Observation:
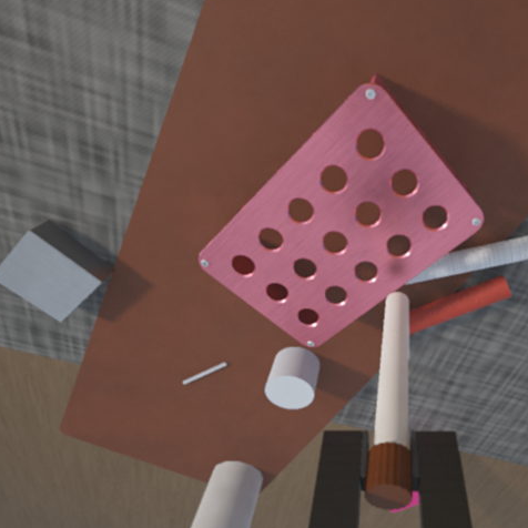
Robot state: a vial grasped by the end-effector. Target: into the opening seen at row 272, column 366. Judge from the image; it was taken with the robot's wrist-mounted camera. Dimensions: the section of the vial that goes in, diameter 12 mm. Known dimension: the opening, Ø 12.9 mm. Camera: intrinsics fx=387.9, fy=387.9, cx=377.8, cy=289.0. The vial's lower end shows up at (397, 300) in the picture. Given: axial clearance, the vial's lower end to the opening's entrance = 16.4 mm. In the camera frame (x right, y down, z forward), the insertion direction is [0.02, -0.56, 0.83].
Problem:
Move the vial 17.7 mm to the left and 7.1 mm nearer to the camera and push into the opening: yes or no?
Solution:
No. Tilt the vial's back end 3 degrees to the right, pivoting on its tip. Then make that move, and slide it straight in.

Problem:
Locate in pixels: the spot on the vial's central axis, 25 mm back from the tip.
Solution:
(396, 330)

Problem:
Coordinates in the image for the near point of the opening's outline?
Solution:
(366, 262)

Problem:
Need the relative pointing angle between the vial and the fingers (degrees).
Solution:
3 degrees

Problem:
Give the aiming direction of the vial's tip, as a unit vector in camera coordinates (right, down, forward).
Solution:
[0.07, -0.56, 0.83]

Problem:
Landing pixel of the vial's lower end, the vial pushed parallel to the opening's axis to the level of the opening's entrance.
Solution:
(396, 283)
